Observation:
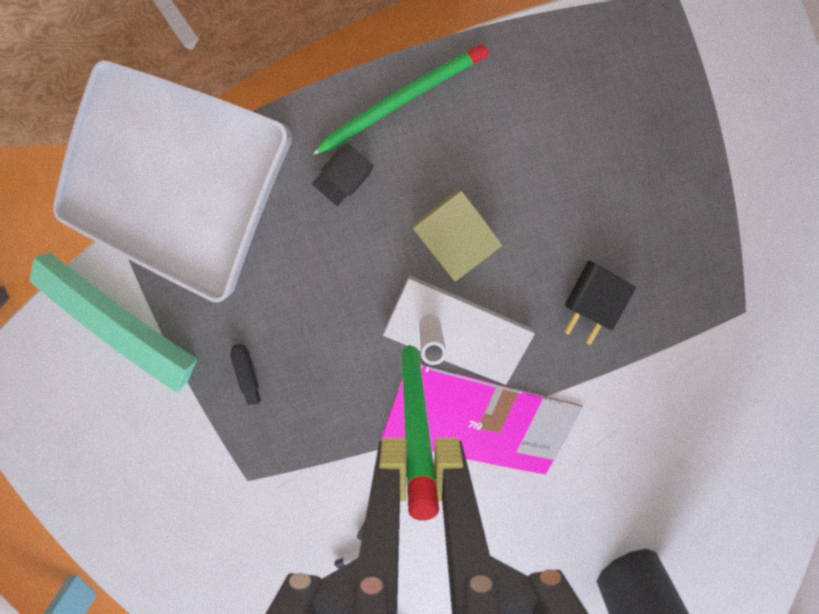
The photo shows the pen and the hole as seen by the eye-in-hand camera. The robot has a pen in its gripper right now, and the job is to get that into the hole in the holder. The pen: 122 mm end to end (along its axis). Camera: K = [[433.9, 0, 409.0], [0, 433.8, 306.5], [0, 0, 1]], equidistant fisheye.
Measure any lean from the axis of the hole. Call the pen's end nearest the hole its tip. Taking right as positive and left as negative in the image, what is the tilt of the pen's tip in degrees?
-2°
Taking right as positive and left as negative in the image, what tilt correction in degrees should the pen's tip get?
2°
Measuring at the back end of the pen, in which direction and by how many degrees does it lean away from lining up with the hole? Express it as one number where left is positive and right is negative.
-2°
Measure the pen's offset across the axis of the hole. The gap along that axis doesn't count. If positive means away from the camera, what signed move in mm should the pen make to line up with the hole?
+5.9 mm
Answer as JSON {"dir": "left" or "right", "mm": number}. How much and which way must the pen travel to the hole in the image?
{"dir": "right", "mm": 12.4}
